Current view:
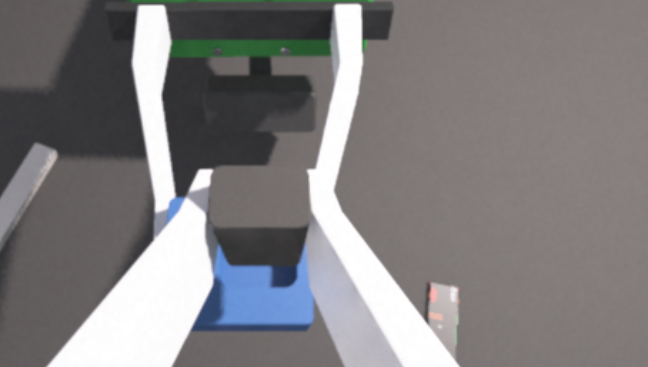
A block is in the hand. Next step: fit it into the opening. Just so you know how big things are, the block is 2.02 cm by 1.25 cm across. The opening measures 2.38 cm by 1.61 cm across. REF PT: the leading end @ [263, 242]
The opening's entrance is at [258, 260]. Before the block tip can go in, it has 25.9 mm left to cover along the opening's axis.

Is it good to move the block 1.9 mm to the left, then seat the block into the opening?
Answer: No. Tilt the block's rear end 2° toward the top of the picture, pivoting on its leading end. Then make that move, and guide it straight in.
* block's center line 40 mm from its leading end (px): [260, 204]
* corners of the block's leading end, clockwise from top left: [226, 218], [300, 218], [301, 266], [225, 266]
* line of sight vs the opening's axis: 11°
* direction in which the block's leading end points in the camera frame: [0.00, 0.47, 0.88]
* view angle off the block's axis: 11°
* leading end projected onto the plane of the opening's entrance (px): [265, 261]
